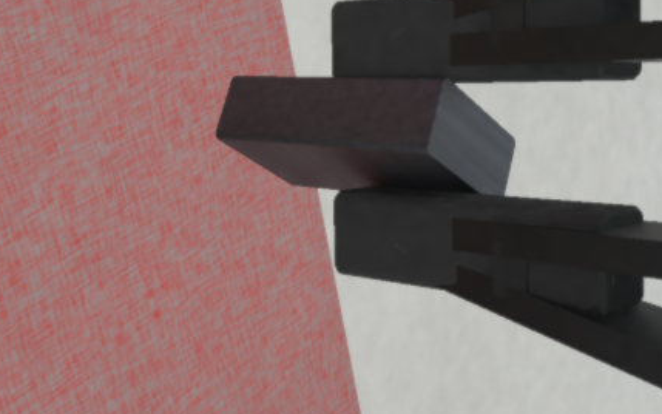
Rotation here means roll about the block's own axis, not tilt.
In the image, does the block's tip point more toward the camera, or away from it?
away

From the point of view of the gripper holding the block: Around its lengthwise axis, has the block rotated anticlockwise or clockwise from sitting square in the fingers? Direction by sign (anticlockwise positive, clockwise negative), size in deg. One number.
-24
